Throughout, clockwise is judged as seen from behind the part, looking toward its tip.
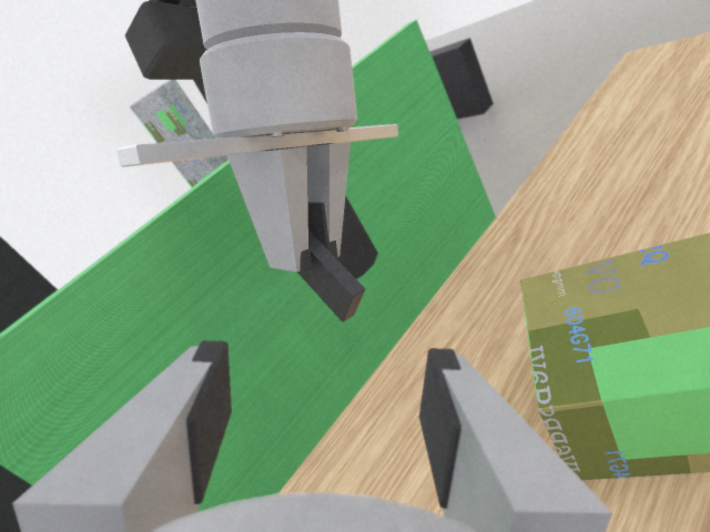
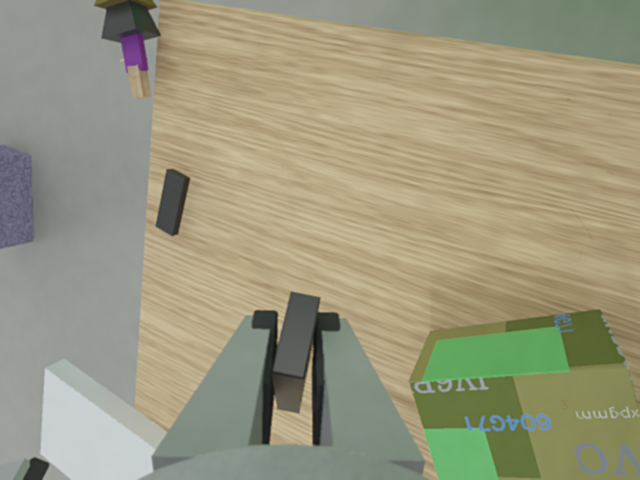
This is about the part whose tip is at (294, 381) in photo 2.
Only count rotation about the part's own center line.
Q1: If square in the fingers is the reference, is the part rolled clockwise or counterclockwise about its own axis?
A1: clockwise
